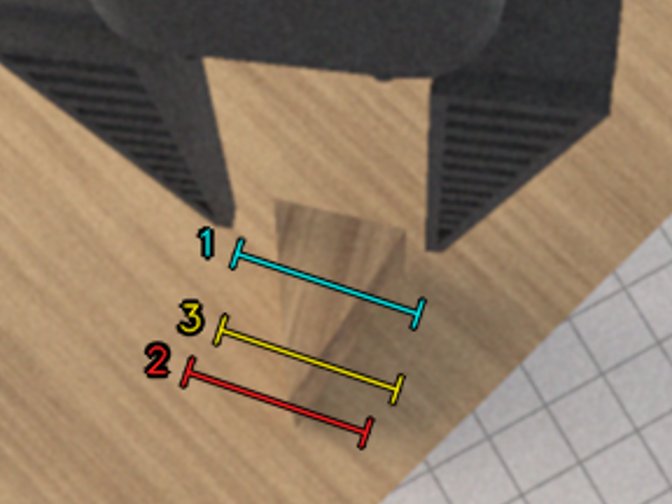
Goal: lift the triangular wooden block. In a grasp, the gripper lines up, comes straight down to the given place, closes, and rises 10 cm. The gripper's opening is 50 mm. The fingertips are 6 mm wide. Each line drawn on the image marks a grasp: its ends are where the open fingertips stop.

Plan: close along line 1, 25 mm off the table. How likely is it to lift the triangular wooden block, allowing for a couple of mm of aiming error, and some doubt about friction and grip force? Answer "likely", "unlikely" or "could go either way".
likely
